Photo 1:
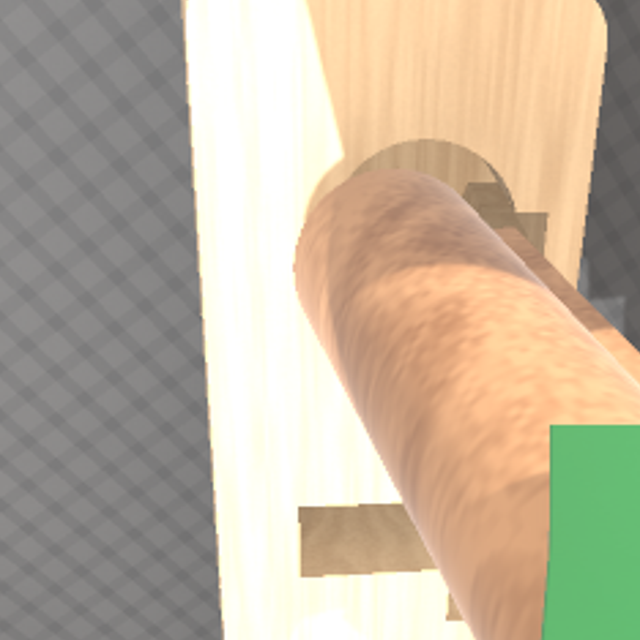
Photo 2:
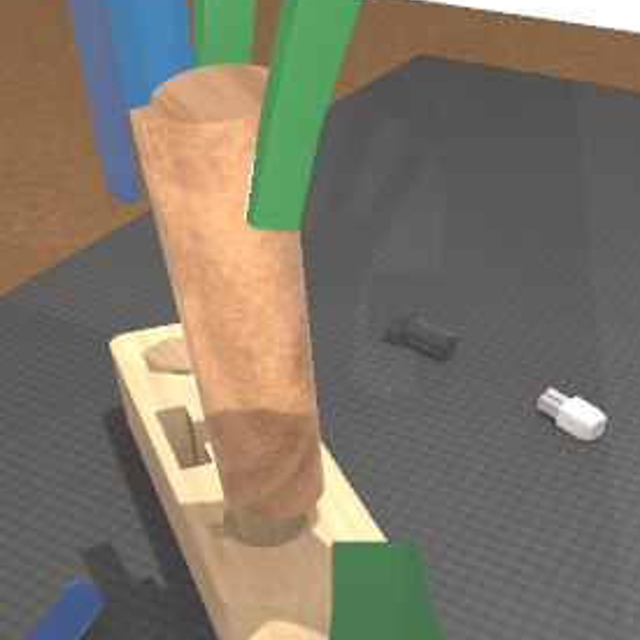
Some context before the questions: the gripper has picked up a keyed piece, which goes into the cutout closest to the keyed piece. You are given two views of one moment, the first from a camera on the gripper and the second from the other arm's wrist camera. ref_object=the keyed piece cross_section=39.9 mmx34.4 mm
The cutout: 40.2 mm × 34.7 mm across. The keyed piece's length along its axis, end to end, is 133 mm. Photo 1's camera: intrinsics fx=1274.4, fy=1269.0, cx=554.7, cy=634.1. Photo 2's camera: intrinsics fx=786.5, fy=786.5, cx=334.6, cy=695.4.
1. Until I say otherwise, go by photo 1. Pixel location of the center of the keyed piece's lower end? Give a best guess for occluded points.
(391, 268)
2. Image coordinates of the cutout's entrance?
(425, 235)
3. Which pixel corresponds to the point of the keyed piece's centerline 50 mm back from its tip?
(476, 387)
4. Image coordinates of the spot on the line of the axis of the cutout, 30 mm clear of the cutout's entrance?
(455, 304)
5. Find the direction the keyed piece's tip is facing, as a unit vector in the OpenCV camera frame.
[-0.34, -0.56, 0.75]
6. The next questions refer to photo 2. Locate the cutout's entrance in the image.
(265, 518)
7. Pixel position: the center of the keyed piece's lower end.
(281, 487)
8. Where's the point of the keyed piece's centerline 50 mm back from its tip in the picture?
(263, 377)
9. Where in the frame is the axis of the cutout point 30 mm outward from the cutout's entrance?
(260, 455)
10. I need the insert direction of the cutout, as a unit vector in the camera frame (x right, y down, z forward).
[0.00, 0.61, 0.80]
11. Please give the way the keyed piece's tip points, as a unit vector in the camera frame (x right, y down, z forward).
[0.06, 0.53, 0.84]
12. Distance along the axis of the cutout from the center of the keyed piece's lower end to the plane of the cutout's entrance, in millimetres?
12.2 mm
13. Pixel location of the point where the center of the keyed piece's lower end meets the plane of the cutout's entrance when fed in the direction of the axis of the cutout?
(283, 511)
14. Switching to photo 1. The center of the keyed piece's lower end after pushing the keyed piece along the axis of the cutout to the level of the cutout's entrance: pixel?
(381, 241)
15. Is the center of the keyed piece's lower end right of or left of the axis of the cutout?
left
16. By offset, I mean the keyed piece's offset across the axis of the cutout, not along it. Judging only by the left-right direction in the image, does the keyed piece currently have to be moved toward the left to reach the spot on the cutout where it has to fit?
No
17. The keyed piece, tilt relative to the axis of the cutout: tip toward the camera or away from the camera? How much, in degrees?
away, 1°
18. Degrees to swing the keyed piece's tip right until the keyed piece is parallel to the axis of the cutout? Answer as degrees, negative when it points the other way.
6
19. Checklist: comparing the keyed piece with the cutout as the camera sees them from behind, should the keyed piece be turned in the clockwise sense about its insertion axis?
Yes
